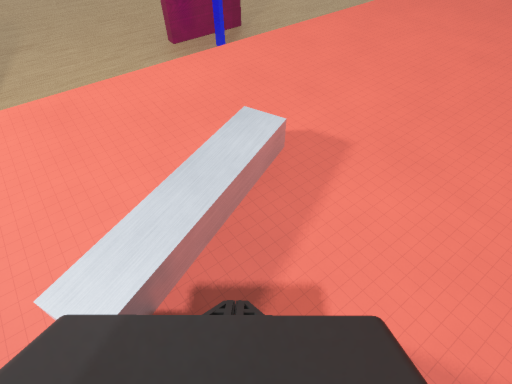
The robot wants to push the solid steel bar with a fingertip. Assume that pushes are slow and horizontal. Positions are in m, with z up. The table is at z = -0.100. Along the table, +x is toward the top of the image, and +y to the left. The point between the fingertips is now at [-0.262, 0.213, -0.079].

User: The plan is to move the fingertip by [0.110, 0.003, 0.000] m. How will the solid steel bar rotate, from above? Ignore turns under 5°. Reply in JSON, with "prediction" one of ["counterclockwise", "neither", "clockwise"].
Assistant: {"prediction": "counterclockwise"}

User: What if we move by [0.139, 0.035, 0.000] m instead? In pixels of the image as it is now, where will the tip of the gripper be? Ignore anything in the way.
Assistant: [197, 126]

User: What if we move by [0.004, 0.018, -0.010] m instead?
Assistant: [200, 307]

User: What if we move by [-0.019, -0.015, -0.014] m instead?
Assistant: [269, 360]

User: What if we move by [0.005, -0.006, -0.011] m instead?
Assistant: [249, 306]

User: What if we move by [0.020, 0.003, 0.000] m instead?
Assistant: [232, 266]

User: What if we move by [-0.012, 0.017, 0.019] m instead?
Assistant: [186, 315]
